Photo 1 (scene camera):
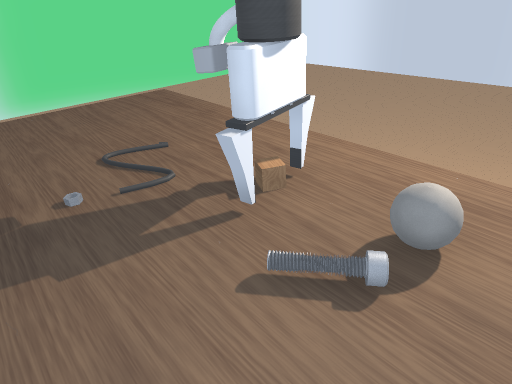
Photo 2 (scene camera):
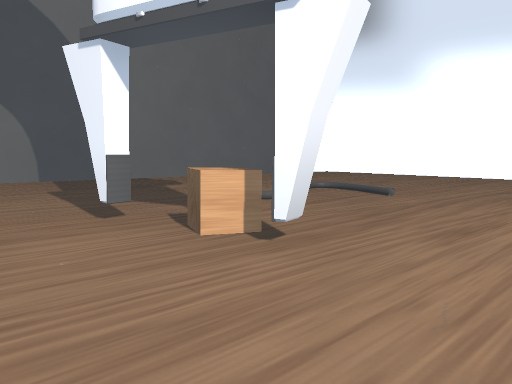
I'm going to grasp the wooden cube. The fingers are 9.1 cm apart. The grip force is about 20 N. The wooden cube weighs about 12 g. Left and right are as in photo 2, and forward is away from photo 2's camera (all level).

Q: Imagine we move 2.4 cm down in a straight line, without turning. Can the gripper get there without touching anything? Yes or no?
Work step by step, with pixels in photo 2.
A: Path of the gripper's tip: [190, 209] to [190, 262]
Height above the table: 0.9 cm to -1.5 cm
After 1.0 cm, a finger hits the table at [129, 219].
Answer: No
